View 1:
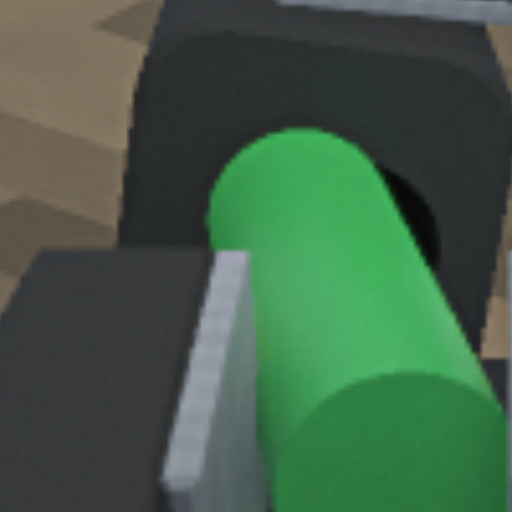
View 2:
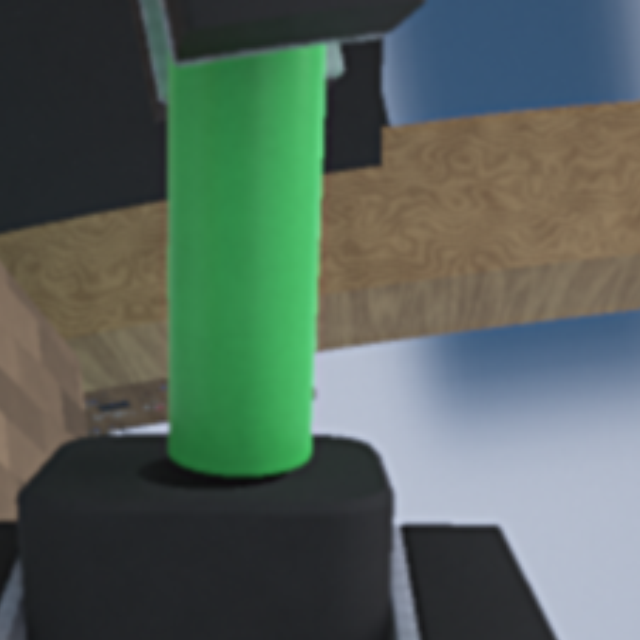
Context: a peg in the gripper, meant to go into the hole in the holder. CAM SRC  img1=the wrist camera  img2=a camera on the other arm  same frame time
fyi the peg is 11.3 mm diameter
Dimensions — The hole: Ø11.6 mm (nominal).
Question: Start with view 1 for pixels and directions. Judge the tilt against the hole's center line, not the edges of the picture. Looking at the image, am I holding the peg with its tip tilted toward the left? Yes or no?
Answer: Yes
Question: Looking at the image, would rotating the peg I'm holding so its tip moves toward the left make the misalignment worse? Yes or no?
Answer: Yes
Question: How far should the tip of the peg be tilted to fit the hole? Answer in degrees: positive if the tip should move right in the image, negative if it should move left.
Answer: +6.9°
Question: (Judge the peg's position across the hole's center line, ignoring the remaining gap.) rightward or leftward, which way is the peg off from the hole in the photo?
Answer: leftward
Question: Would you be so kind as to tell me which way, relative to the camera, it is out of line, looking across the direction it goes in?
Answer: Toward the camera
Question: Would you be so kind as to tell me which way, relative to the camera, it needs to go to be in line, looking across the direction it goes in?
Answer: Away from the camera
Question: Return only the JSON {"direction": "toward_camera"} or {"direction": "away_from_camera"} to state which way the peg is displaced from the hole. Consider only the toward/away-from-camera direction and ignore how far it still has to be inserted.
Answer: {"direction": "toward_camera"}
